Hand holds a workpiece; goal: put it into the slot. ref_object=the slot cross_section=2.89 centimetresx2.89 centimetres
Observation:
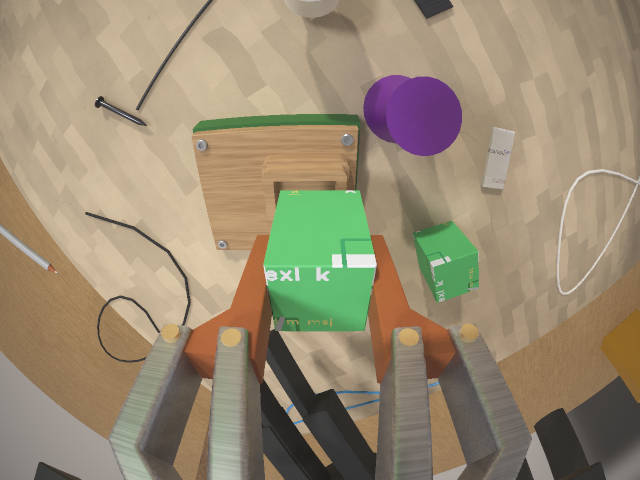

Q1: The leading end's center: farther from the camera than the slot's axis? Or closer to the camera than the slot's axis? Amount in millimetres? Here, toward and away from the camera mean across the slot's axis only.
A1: 11.3 mm closer
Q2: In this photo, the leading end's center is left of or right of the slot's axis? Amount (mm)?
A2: 6.3 mm right
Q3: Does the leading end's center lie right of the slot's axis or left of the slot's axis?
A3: Right
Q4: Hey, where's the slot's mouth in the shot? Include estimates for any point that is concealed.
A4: (305, 208)
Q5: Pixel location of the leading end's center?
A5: (320, 222)
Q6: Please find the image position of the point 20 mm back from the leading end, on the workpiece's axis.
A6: (320, 256)
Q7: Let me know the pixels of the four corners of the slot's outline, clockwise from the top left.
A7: (273, 181), (336, 181), (334, 232), (278, 232)
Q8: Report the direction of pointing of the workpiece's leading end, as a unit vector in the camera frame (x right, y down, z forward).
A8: [0.00, -0.61, 0.80]
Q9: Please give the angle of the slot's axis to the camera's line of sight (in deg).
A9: 31
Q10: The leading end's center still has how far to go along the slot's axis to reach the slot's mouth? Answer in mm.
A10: 28.7 mm
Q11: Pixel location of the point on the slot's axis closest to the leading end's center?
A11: (303, 245)
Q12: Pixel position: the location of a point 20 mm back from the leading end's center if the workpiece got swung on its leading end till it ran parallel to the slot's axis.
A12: (320, 256)
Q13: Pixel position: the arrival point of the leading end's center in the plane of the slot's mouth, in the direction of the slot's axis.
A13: (319, 187)
